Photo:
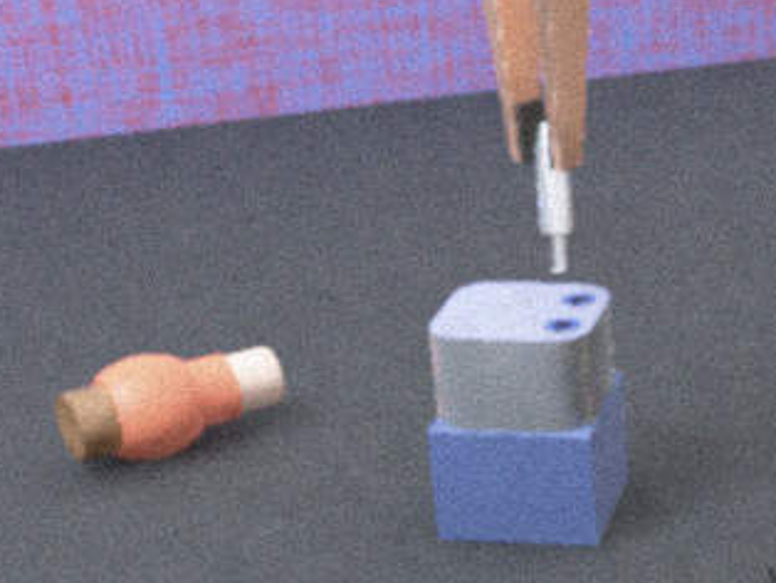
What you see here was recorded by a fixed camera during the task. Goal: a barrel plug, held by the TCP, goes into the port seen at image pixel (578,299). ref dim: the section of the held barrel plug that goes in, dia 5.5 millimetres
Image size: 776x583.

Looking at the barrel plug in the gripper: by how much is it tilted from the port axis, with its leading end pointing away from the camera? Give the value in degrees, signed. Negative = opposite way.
-14

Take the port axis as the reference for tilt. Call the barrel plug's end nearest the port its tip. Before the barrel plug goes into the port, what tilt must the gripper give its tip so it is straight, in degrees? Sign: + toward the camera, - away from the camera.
-14°

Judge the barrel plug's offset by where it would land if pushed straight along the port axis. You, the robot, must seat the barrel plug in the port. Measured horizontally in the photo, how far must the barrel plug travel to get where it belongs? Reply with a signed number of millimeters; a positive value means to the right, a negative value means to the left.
+5.0 mm

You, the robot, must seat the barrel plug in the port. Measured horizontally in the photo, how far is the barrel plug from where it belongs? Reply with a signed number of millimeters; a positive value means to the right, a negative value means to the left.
-5.0 mm

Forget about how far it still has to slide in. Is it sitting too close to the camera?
Yes

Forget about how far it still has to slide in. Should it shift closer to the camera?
No
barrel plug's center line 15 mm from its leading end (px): (556, 218)
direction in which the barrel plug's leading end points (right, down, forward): [0.04, 0.97, 0.24]
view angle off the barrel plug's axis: 85 deg
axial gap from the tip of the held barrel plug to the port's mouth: 11.0 mm
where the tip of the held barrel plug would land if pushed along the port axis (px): (562, 307)
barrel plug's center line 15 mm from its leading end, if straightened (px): (556, 220)
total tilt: 14 deg
